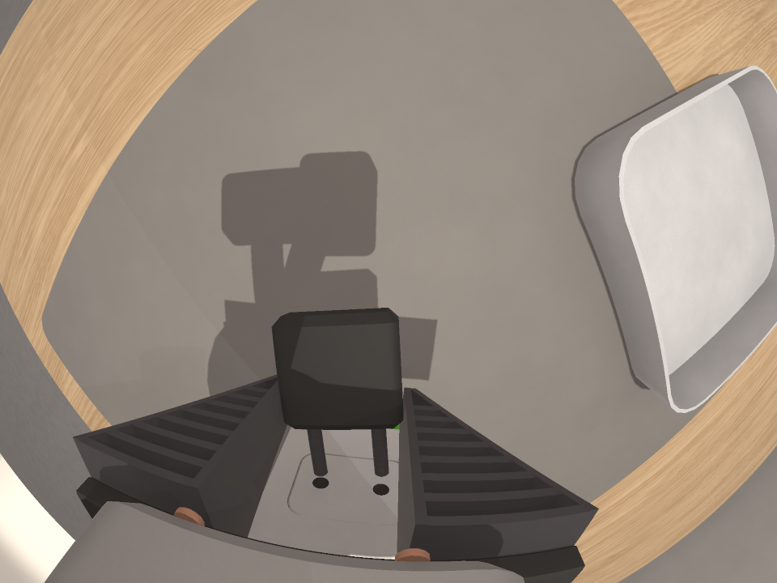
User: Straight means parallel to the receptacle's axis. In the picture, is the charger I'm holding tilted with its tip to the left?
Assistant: No

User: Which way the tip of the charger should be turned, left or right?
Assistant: It should be turned to the left.

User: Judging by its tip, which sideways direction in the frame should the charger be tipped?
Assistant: Left

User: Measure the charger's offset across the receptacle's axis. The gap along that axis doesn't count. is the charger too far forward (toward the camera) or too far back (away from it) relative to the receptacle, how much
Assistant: too far back, 1 mm

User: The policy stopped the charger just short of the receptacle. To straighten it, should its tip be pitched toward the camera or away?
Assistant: Its tip should be pitched away from the camera.
